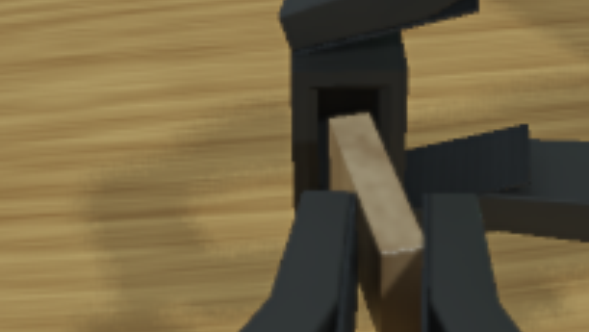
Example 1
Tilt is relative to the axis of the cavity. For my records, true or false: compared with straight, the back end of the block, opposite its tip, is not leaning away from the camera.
False
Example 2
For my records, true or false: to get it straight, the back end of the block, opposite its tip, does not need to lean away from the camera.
True
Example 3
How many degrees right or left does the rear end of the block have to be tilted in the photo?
9.9° left.
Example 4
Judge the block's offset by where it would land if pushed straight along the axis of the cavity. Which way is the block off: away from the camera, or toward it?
toward
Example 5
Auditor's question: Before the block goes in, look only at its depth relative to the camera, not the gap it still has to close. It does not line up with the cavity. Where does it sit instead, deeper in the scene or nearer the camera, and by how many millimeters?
Nearer the camera, 4 mm
